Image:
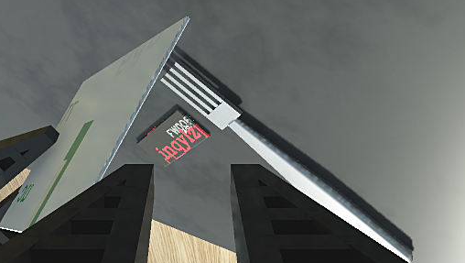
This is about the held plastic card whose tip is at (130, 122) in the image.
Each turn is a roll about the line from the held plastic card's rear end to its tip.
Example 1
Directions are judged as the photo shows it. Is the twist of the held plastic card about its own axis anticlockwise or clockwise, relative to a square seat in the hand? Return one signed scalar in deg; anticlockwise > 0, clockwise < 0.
15

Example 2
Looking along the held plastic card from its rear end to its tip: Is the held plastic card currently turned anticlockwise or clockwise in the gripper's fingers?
clockwise

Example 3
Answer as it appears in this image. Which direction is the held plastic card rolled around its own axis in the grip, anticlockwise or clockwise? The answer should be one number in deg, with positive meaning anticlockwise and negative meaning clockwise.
15

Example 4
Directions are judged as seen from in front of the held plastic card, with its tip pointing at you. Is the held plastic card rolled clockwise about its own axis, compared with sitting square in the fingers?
no
